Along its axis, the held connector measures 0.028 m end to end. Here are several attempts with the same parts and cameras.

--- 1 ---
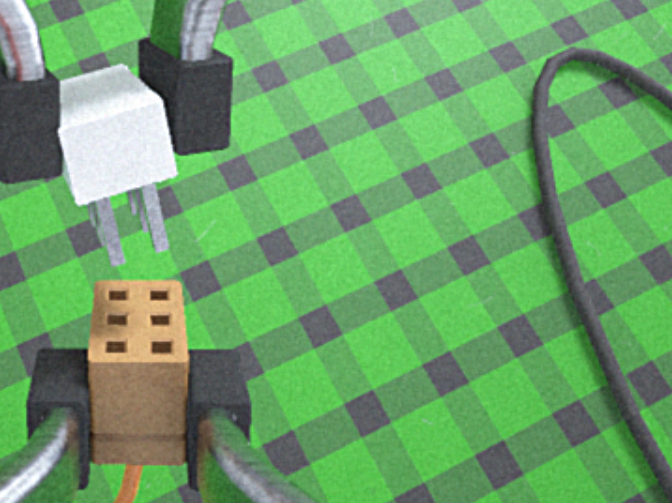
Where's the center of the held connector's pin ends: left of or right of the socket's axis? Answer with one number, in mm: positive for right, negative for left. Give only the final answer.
-1.8
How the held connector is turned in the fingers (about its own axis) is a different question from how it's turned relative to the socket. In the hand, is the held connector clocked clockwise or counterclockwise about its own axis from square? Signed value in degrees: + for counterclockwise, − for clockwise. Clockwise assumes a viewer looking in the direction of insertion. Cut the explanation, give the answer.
-7
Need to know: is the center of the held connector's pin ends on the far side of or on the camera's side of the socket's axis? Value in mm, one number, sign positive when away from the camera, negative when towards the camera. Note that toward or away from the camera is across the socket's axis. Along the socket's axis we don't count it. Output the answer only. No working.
4.5
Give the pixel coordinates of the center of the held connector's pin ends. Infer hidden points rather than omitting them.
(127, 234)
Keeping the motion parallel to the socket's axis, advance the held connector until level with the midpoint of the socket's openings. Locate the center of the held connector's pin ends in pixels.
(128, 303)

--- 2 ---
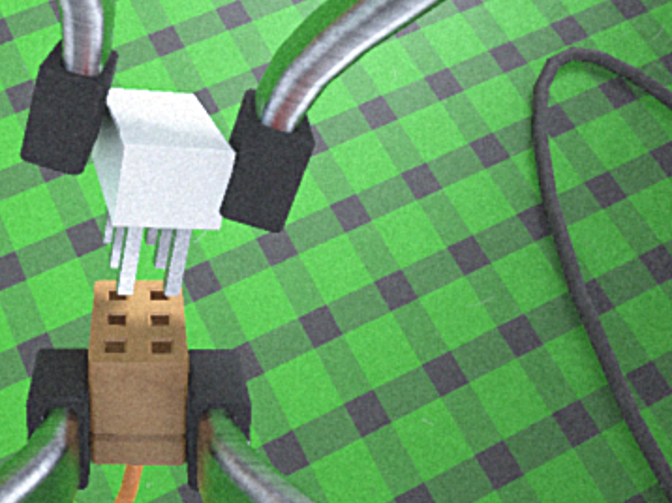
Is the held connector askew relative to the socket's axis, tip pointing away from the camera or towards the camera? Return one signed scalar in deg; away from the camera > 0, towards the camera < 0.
0
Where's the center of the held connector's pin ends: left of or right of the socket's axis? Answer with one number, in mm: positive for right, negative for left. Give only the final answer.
0.1
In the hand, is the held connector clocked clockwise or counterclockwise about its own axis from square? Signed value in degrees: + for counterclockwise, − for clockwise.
17
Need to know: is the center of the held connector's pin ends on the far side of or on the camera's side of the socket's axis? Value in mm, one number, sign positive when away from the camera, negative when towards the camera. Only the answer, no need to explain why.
-1.9
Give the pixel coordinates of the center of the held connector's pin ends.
(138, 264)
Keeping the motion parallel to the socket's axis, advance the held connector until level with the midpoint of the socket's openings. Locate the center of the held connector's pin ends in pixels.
(138, 324)

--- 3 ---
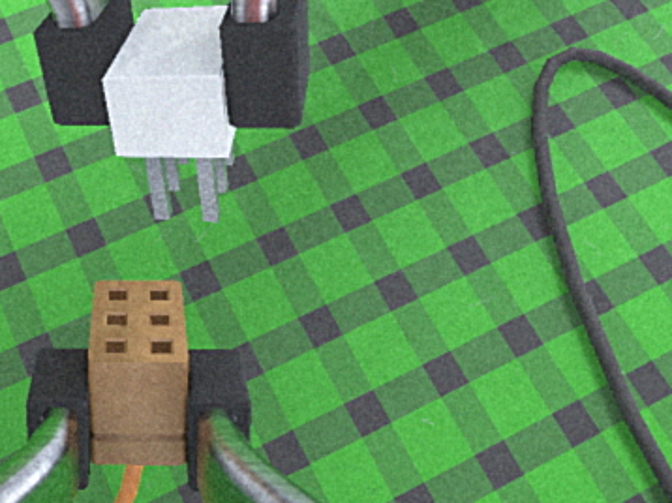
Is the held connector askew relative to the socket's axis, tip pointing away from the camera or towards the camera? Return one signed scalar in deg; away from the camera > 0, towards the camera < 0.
10
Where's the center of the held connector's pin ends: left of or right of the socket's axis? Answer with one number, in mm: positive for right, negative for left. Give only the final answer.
10.1
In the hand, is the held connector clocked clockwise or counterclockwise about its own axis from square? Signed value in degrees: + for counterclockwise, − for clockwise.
1
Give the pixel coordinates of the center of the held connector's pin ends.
(196, 187)
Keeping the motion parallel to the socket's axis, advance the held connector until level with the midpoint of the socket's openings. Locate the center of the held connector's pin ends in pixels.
(193, 318)

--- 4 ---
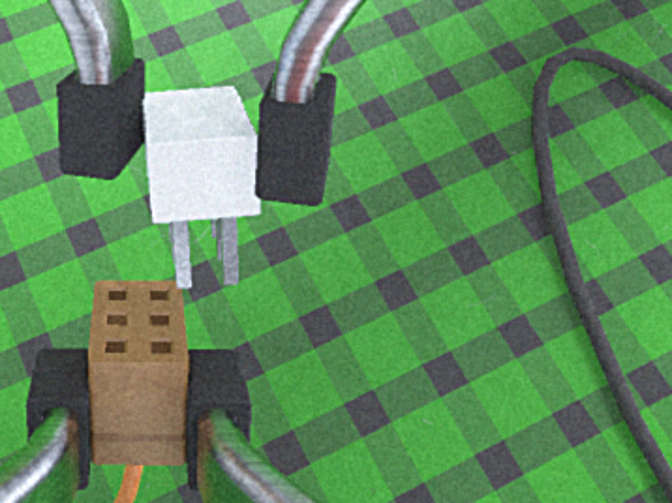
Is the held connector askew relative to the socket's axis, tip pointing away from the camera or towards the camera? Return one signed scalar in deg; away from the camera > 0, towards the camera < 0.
0
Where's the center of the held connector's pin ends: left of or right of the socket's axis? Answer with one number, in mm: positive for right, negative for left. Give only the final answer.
11.4
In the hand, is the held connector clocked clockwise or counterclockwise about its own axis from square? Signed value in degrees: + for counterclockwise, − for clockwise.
19
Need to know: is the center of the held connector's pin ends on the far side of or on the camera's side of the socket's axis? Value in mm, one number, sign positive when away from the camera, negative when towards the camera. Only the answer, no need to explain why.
2.2
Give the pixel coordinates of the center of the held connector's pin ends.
(201, 258)
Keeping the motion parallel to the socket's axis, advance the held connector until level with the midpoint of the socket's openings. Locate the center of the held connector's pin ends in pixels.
(200, 313)

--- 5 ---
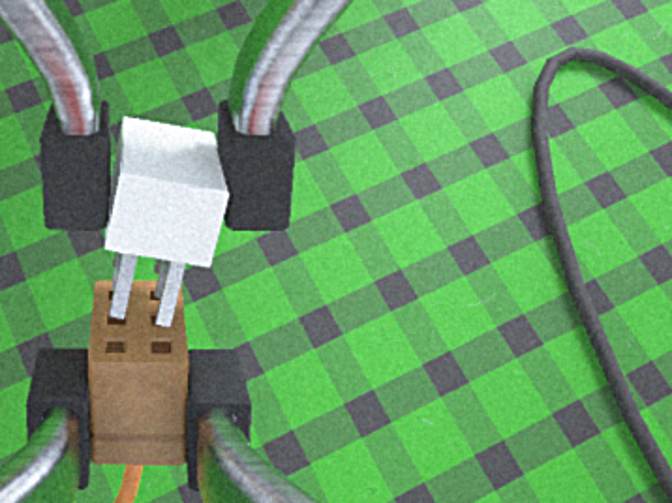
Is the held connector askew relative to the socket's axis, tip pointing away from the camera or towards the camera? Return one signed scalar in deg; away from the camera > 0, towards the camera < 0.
0
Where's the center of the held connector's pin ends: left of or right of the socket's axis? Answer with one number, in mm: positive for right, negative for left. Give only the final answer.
0.3
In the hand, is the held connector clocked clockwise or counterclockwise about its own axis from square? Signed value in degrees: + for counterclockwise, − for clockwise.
0
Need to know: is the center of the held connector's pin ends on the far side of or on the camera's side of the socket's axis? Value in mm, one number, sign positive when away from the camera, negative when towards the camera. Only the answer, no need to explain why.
-0.2
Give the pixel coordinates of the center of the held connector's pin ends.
(139, 291)
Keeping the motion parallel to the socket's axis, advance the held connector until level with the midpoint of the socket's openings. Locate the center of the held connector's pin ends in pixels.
(139, 318)
